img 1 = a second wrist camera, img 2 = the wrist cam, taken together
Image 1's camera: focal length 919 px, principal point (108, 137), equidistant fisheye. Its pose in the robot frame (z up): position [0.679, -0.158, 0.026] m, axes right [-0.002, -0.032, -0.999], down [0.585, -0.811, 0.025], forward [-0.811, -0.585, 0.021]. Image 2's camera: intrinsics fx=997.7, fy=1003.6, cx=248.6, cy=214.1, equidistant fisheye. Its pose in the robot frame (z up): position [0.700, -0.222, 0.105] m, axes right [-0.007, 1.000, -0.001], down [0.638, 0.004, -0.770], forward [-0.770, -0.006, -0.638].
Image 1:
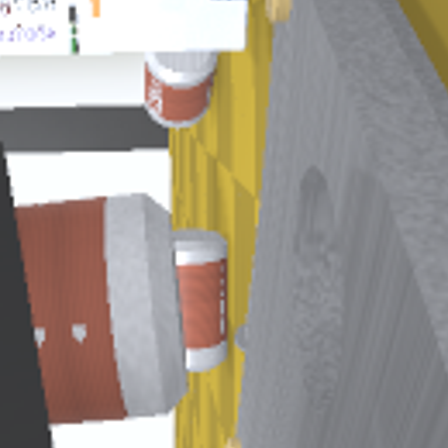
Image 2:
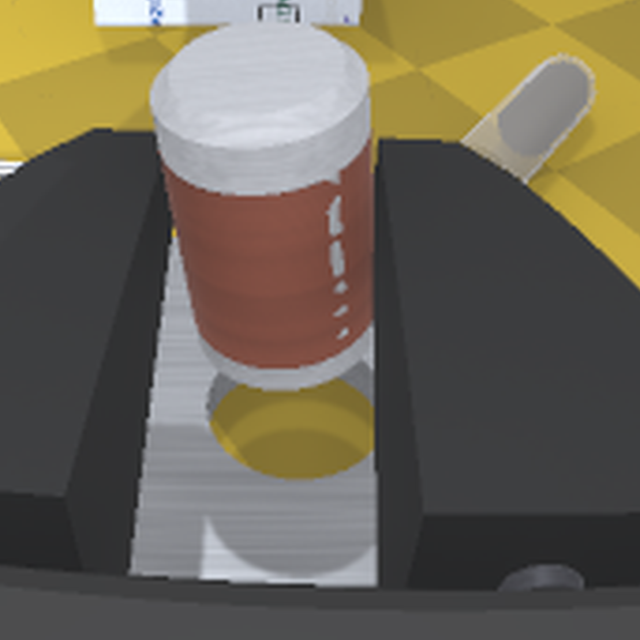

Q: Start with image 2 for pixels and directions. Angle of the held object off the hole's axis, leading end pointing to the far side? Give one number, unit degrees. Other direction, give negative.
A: 1
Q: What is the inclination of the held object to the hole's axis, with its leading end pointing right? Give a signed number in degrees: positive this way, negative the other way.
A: 6
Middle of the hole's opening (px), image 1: (314, 289)
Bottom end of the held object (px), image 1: (178, 301)
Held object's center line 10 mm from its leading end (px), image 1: (70, 312)
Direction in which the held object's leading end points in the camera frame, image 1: [0.99, -0.12, -0.08]
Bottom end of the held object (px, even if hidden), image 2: (288, 332)
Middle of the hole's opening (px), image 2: (298, 405)
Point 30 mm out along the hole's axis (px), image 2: (307, 216)
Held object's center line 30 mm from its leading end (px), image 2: (262, 115)
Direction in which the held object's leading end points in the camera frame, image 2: [0.11, 0.76, 0.64]
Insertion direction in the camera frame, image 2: [0.00, 0.77, 0.64]
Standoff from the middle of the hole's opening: 12.3 mm
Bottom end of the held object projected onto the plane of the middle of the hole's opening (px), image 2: (286, 401)
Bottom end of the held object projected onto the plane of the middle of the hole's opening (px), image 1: (311, 296)
